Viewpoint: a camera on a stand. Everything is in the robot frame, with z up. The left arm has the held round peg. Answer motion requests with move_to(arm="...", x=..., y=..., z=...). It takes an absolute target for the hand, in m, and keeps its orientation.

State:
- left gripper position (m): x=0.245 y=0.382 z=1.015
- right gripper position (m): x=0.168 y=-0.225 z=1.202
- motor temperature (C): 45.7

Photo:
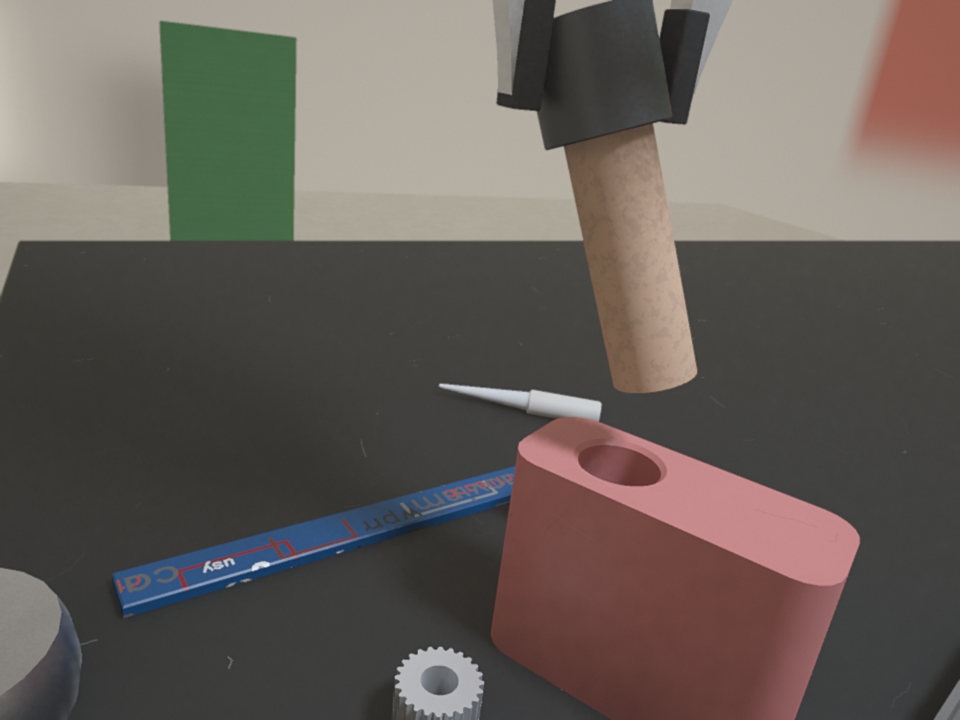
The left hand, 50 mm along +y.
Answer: move_to(arm="left", x=0.245, y=0.432, z=1.015)
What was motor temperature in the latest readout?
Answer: 45.7 C
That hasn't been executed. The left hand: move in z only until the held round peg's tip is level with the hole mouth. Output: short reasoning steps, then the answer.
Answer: Now at x=0.245 y=0.382 z=1.015
Move by x=0.000 y=0.000 z=-0.028
x: 0.245 + 0.000 = 0.245
y: 0.382 + 0.000 = 0.382
z: 1.015 - 0.028 = 0.987
Final answer: move_to(arm="left", x=0.245, y=0.382, z=0.987)
